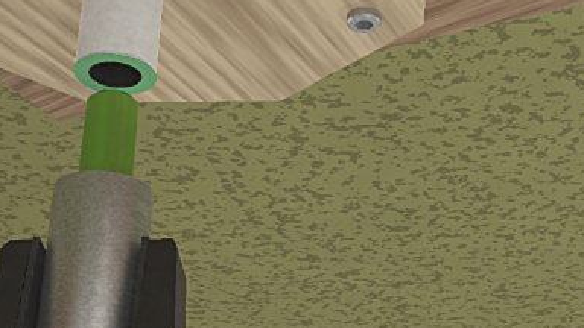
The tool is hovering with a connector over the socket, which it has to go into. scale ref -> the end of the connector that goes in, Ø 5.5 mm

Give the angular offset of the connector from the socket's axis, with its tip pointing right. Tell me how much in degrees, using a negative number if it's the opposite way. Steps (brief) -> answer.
Tip at (113, 97)
20 mm back along its center line: (95, 273)
If it were straight, that would be at (95, 273)
The difference has a component of 0.0 px left
At about 10.35 px/mm, that's 0.0 / 10.35 = 0.0 mm
Its back end leans asin(0.0 / 20) = 0° that way
=> 0
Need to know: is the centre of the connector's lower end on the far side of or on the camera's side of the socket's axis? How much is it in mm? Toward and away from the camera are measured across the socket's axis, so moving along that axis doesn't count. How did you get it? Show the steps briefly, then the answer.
Tip at (113, 97), socket at (115, 74)
Gap along the axis ≈ 5.1 mm
Pushed straight in, it lands at (117, 56)
Its miss has a component of 18.3 px towards the camera
Scale that way ≈ 4.54 px/mm
Offset = 18.3 / 4.54 = 4.0 mm
=> Camera's side, 4.0 mm
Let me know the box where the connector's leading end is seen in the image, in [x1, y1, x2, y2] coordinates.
[95, 88, 132, 106]
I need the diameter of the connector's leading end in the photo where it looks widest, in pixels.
37 px
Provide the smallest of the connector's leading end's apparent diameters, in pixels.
17 px
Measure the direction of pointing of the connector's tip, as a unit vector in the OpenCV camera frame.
[-0.01, -0.91, 0.42]
